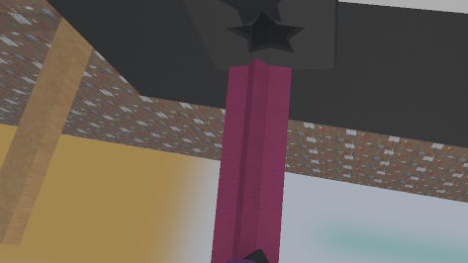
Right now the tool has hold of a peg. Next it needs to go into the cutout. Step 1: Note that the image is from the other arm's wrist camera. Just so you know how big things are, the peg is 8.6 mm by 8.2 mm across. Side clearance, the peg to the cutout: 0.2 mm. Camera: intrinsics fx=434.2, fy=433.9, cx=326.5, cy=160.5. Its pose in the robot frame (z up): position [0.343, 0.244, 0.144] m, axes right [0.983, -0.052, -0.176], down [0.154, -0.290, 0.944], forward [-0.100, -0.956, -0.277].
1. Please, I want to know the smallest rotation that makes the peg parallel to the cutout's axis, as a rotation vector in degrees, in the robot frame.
[-5, 3, 1]
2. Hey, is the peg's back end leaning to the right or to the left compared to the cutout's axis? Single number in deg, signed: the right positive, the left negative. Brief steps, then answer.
Tip at x=262, y=71
20 mm back along its center line: x=251, y=214
If it were straight, that would be at x=257, y=212
The difference has a component of 6.0 px to the left
At about 7.86 px/mm, that's 6.0 / 7.86 = 0.8 mm
Its back end leans asin(0.8 / 20) = 2° that way, so its tip points to the right
So: -2
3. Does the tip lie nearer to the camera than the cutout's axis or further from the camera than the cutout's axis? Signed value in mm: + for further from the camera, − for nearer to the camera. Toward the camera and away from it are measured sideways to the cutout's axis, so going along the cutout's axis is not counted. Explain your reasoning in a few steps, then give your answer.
Tip at x=262, y=71, cutout at x=267, y=35
Gap along the axis ≈ 5.5 mm
Pushed straight in, it lands at x=264, y=37
Its miss has a component of 1.8 px further from the camera
Scale that way ≈ 3.91 px/mm
Offset = 1.8 / 3.91 = 0.5 mm
So: 0.5
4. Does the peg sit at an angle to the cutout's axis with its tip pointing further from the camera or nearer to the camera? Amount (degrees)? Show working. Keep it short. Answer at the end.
If it were straight, the peg would be seen about 62° from end-on
It's seen about 68° from end-on
Its back end leans 68 - 62 = 6° further from the camera, so its tip points nearer to the camera
So: 6° nearer
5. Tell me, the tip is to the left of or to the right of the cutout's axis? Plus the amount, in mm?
0.4 mm left
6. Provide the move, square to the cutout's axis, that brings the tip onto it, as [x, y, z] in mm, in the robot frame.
[0.5, 0.4, -0.1]
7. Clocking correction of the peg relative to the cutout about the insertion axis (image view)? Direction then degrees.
CW 3 deg
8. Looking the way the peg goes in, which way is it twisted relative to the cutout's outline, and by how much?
Counterclockwise, 3°
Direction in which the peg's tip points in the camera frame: [0.05, -0.98, 0.19]
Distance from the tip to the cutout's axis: 0.6 mm
